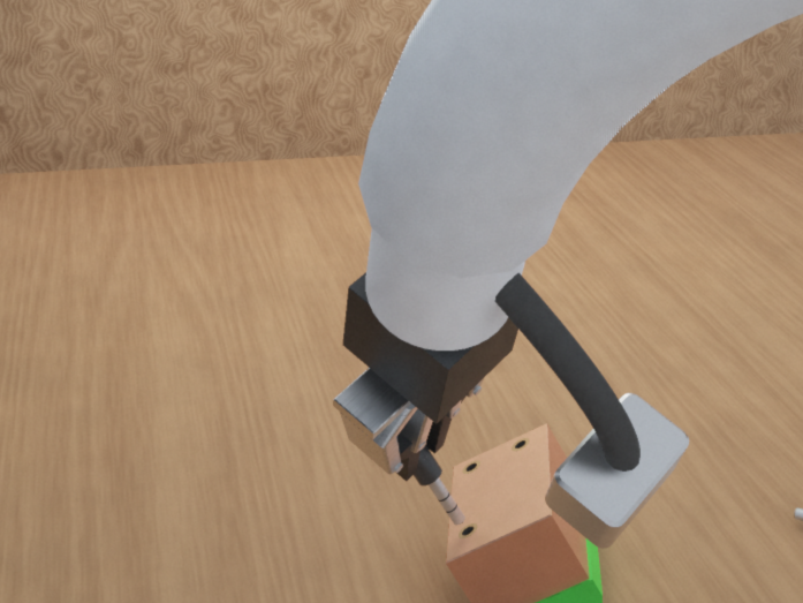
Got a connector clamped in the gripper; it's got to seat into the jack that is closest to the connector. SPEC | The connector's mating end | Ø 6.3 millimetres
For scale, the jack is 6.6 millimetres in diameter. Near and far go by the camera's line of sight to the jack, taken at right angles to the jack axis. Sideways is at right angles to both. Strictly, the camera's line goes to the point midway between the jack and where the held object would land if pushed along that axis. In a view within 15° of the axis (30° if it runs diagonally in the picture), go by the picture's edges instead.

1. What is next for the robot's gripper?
Tilt the connector's rear end 4 degrees away from the viewer, pivoting on its tip. Shift the connector 0.7 mm to the right and 1.2 mm toward the viewer. Then guide it straight in.
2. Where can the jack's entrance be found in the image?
(467, 531)
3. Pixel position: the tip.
(460, 521)
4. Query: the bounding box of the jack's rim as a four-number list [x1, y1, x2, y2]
[461, 526, 473, 535]
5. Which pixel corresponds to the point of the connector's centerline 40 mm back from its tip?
(420, 460)
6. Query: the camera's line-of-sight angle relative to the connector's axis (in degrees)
58 degrees
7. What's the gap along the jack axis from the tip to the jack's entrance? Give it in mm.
5.9 mm
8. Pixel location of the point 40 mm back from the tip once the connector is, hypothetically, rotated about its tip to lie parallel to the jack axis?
(420, 457)
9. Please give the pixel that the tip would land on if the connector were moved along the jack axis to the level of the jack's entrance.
(466, 530)
